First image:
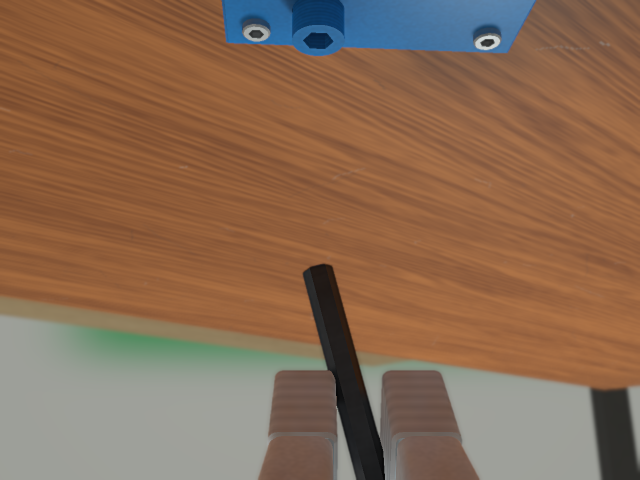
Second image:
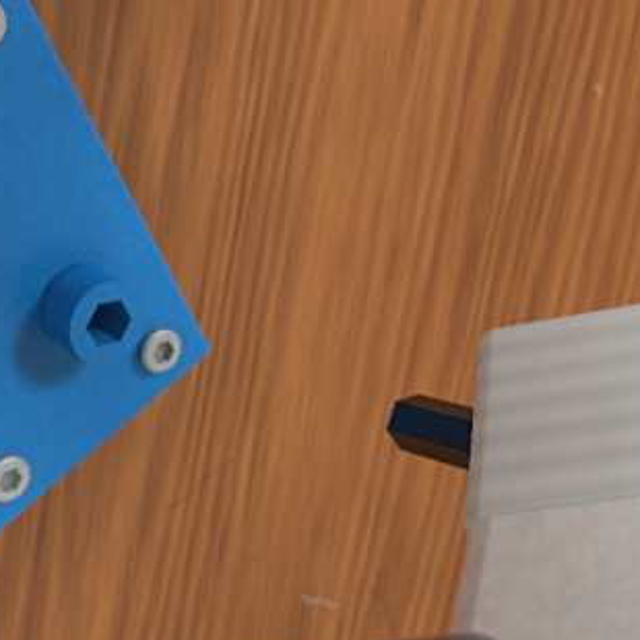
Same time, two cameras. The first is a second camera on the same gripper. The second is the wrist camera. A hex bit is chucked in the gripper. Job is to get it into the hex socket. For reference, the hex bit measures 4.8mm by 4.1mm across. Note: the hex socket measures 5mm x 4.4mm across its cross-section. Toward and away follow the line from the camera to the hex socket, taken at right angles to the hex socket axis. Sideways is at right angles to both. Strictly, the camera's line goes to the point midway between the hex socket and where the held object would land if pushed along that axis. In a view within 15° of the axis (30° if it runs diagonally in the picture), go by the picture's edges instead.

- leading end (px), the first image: (316, 267)
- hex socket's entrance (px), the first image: (318, 40)
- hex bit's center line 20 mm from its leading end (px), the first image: (351, 397)
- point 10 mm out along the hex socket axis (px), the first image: (318, 95)
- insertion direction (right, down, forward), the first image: [0.00, -0.95, 0.32]
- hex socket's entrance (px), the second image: (109, 323)
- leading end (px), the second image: (407, 421)
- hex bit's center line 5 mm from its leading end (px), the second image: (445, 431)
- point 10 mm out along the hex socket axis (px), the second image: (168, 357)
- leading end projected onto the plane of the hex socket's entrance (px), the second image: (152, 286)
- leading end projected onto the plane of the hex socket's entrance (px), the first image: (317, 60)
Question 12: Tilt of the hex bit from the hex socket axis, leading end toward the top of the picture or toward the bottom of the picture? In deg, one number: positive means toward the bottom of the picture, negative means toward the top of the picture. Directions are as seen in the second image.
7
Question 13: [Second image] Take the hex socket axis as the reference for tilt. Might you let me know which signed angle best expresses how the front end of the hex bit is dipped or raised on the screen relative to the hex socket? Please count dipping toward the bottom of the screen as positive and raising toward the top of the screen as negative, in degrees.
+7°
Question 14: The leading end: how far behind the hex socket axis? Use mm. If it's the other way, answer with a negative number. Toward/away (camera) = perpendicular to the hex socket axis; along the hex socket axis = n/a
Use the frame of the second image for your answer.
2
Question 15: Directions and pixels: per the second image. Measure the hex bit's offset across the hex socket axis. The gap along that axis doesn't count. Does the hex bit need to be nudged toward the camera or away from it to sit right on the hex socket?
Toward it
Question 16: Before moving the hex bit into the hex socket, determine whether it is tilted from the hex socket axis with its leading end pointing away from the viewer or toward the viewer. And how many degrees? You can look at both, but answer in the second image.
away, 13°
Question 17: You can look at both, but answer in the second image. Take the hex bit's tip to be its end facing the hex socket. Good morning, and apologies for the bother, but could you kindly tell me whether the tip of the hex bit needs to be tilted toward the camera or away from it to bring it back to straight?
Toward
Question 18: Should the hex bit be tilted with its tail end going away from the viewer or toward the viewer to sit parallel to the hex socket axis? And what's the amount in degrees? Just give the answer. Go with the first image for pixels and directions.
toward, 2°
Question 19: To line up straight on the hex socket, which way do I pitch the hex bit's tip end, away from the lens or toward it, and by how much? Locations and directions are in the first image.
Away from the lens, 2°
